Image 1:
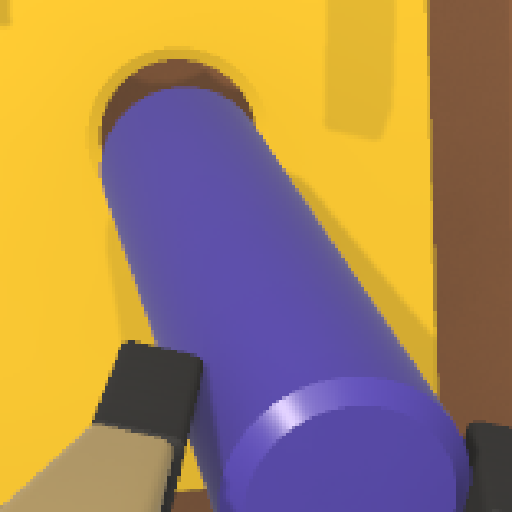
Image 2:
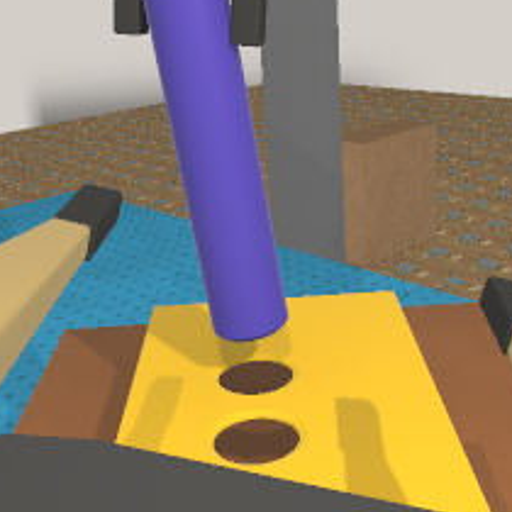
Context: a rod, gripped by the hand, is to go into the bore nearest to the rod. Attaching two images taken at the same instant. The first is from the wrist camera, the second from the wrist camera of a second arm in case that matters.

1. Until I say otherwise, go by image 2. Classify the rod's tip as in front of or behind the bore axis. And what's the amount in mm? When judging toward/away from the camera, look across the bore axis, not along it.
0.1 mm in front
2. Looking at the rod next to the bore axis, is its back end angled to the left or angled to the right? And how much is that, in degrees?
7° left
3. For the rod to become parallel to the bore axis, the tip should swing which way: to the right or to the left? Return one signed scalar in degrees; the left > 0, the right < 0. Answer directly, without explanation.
+7
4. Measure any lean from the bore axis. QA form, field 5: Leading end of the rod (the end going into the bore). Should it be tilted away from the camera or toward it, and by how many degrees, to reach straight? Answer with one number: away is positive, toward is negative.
3°
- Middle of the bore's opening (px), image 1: [178, 139]
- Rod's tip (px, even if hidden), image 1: [181, 164]
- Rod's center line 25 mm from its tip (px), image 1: [208, 219]
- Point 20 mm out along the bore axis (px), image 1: [182, 172]
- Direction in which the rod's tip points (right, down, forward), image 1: [-0.21, -0.39, 0.90]
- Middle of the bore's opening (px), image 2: [255, 372]
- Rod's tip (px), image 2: [252, 328]
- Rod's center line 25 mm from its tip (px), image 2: [237, 254]
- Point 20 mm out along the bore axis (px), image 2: [251, 316]
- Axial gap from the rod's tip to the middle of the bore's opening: 15.8 mm
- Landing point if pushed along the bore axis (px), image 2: [255, 372]
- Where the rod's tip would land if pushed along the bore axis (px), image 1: [178, 138]
